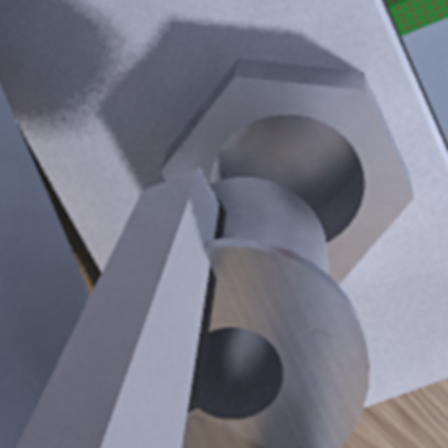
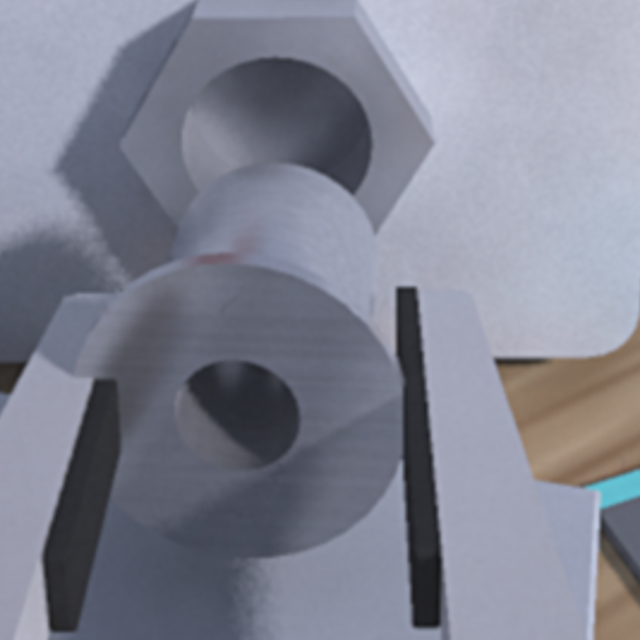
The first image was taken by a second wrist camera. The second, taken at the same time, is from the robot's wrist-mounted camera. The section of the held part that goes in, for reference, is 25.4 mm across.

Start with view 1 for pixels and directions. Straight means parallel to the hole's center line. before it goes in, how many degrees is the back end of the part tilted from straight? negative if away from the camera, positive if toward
+5.2°
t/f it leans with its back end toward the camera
true
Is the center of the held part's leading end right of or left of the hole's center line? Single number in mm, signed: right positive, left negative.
-6.1
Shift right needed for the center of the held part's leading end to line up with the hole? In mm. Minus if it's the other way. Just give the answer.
+6.1
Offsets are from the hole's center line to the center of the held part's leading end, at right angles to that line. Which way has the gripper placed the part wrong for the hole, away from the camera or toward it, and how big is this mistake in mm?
Away from the camera, 4.0 mm.
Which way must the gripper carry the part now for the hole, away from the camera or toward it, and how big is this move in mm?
Toward the camera, 4.0 mm.
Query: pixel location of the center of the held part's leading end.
(244, 254)
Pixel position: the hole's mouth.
(288, 184)
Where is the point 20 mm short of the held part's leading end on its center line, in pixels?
(236, 327)
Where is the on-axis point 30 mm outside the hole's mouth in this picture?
(283, 293)
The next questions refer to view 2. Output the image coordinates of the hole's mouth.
(277, 145)
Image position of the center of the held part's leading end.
(277, 256)
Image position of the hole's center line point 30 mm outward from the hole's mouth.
(262, 276)
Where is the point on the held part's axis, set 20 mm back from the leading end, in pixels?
(253, 353)
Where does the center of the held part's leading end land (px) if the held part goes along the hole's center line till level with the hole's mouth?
(283, 192)
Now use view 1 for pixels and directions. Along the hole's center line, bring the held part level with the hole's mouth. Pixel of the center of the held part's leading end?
(250, 203)
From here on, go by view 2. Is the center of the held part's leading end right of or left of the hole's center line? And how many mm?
1.5 mm right
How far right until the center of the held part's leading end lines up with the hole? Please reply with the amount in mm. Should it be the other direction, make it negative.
-1.5
